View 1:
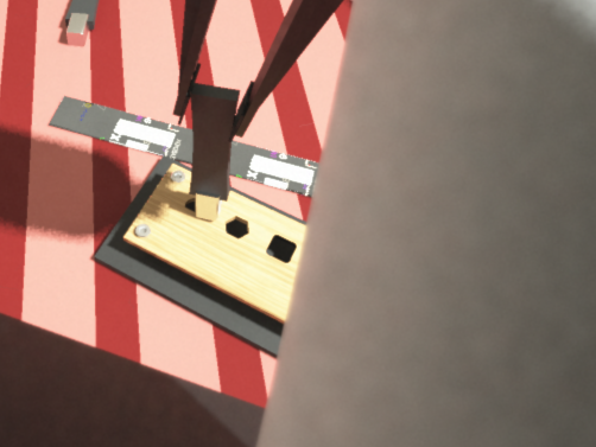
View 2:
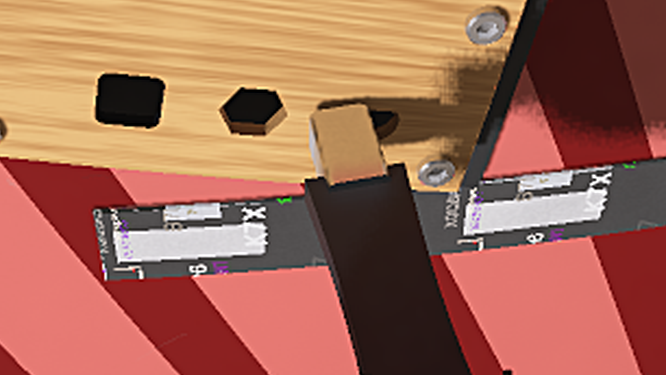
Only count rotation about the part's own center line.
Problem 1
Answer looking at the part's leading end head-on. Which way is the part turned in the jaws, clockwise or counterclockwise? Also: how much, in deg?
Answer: 2° counterclockwise
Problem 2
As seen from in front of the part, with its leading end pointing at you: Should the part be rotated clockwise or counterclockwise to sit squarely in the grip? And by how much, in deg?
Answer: 2° clockwise
